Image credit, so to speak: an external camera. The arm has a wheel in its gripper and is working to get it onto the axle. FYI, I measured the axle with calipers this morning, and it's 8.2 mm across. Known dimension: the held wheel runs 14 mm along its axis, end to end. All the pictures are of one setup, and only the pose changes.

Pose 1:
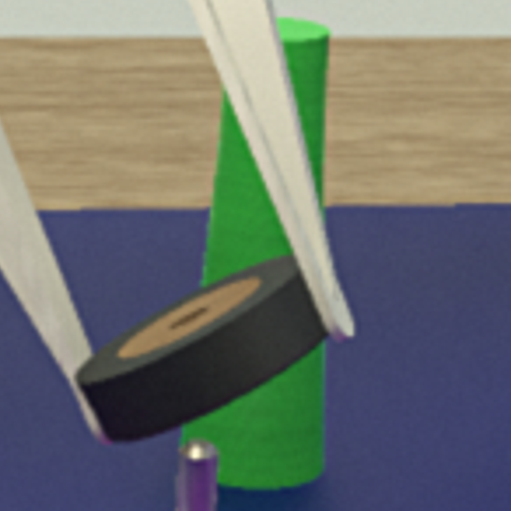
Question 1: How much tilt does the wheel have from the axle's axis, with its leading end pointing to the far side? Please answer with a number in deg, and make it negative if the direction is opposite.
-6

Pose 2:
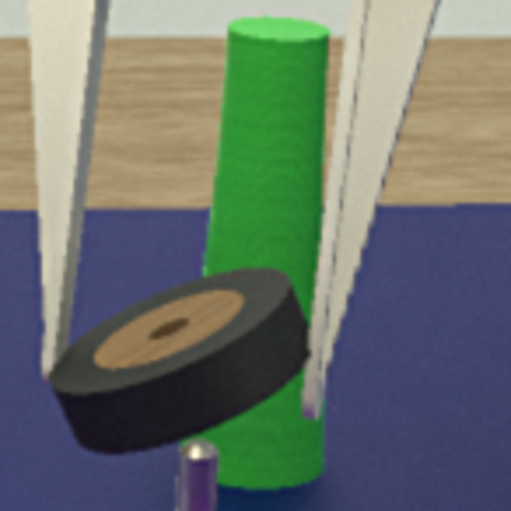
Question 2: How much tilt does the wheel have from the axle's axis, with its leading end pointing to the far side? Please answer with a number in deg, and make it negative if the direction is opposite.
1

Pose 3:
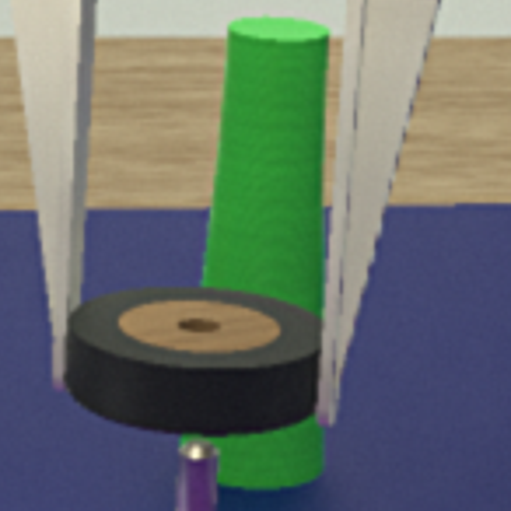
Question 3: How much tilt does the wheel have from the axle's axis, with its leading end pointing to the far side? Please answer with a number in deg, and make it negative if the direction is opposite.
0

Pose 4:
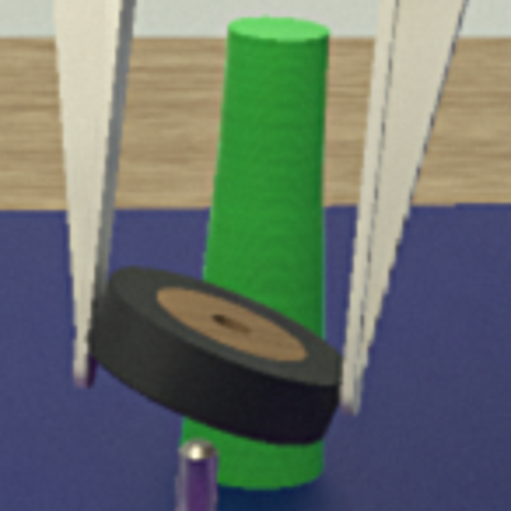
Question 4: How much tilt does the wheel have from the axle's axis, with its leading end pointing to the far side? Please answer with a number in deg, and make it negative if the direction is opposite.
-3

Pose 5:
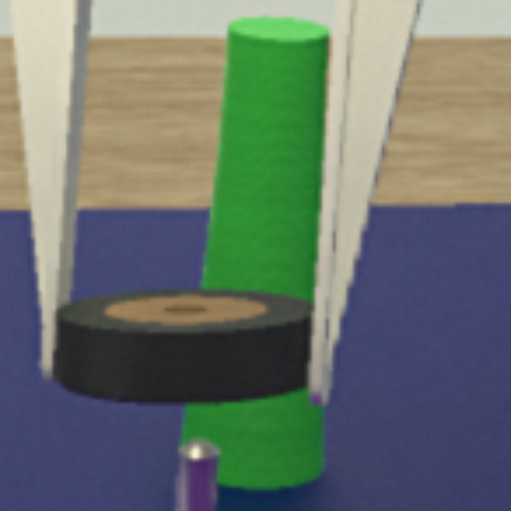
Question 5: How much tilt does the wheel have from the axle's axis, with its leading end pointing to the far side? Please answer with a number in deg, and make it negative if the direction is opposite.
-8

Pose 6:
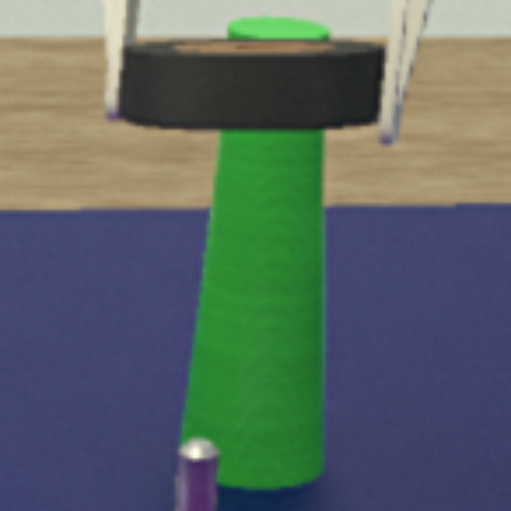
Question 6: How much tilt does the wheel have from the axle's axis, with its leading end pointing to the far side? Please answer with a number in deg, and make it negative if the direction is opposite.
-9

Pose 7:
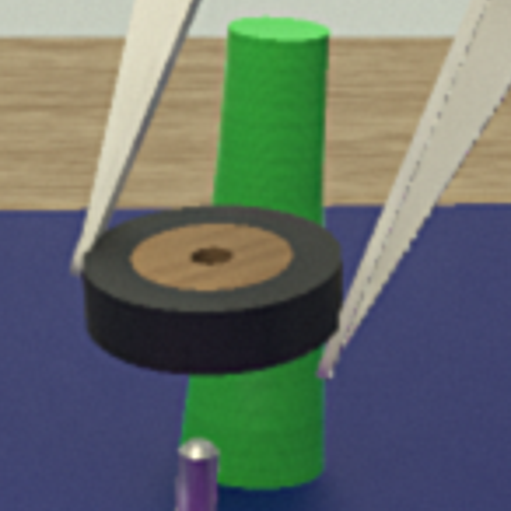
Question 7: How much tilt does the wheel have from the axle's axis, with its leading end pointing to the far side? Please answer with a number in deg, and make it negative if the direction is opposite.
7

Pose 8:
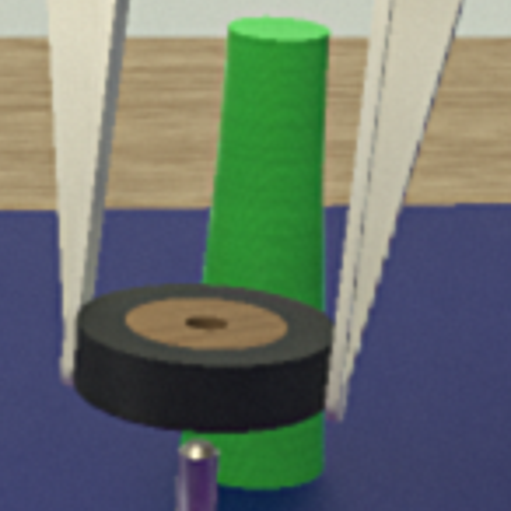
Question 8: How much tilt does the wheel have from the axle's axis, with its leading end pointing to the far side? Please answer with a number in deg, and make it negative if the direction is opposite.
0
